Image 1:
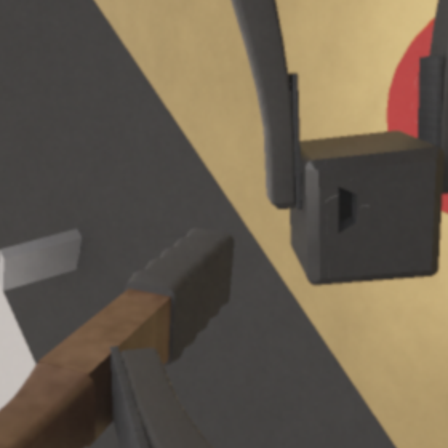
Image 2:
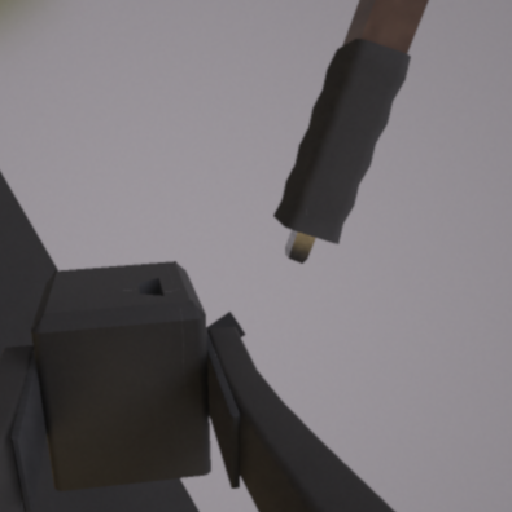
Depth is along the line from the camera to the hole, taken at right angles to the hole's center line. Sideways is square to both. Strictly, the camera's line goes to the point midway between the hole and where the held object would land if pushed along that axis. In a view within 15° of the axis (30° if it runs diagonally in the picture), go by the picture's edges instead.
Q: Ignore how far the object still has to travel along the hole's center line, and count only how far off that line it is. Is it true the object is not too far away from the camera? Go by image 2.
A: No
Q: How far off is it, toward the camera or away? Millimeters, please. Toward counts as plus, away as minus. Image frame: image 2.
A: -14 mm
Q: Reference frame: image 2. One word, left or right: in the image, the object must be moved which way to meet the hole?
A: left
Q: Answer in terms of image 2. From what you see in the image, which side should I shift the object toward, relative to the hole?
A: The left
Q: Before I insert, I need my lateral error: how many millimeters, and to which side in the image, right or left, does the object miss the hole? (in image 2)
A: 27 mm, right
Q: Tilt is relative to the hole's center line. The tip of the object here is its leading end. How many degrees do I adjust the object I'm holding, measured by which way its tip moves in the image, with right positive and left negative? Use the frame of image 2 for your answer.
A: 20°
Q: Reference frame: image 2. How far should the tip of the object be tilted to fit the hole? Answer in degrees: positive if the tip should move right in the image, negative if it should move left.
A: +20°
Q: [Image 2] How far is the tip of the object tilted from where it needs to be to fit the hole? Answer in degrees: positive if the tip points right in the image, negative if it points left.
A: -20°
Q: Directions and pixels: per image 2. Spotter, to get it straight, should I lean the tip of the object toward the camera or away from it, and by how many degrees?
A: Away from the camera, 4°
